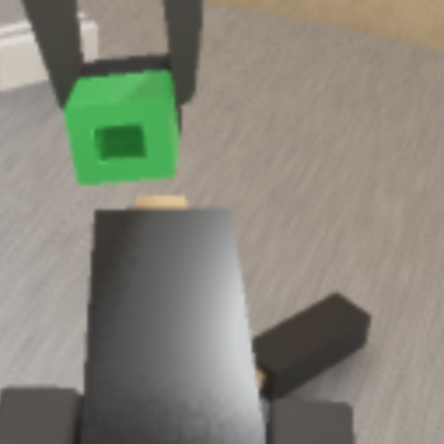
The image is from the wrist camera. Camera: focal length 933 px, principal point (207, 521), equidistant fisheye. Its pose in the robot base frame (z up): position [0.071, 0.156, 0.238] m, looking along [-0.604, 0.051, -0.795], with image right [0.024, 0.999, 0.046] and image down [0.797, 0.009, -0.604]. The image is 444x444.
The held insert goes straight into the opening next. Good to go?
No. Swing the held insert's tail end 6° left, pivoting on its leading end. Twist it 7° counterclockwise, as seen from its tail end. Shift the held insert 8.7 mm left and 3.6 mm away from the camera. Then guide it straight in.

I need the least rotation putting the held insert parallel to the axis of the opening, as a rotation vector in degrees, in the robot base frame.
[0, -1, -5]

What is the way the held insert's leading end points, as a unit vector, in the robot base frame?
[-1.00, -0.03, -0.05]

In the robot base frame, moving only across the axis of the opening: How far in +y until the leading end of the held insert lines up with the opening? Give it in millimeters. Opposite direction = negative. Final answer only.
-9.2

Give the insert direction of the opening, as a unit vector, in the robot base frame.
[-1.00, 0.06, -0.07]

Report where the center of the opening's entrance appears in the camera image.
(119, 143)

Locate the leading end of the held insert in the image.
(160, 208)

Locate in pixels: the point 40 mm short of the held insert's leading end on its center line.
(167, 382)

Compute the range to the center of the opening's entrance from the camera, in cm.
16.9 cm

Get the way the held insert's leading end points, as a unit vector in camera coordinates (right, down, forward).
[-0.06, -0.77, 0.64]

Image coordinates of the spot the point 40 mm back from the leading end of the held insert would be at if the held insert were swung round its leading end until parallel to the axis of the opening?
(135, 375)

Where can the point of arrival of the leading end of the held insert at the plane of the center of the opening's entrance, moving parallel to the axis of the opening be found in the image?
(172, 135)
